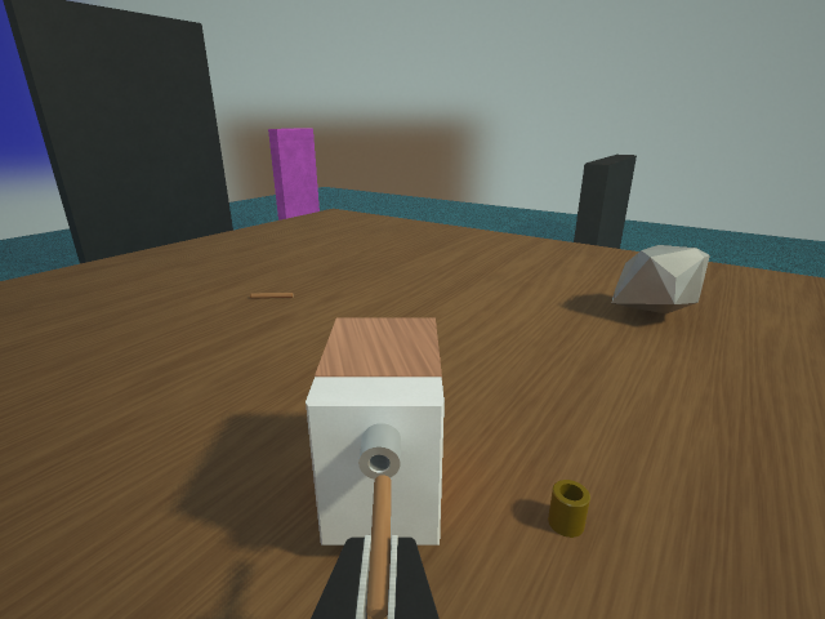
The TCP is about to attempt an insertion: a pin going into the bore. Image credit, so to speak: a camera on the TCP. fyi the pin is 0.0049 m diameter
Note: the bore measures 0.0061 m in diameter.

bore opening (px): [379, 463]
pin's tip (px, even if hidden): [382, 479]
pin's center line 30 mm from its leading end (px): [379, 577]
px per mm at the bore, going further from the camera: 2.6
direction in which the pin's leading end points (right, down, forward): [-0.03, -0.40, 0.91]
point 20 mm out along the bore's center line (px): [374, 516]
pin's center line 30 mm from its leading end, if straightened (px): [374, 575]
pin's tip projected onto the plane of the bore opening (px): [384, 463]
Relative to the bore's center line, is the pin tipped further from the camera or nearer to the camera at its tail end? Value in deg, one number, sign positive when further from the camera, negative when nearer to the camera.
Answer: 1
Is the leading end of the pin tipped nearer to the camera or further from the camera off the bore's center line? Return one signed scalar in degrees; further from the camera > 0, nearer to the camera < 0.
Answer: -1
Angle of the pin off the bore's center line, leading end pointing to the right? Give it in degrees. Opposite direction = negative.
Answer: -2
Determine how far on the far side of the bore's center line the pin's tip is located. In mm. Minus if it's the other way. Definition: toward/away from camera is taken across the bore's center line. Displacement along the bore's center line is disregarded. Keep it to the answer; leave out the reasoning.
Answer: 0
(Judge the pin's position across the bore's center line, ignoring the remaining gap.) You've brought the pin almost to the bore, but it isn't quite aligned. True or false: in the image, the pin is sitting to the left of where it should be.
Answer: False
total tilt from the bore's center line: 2°
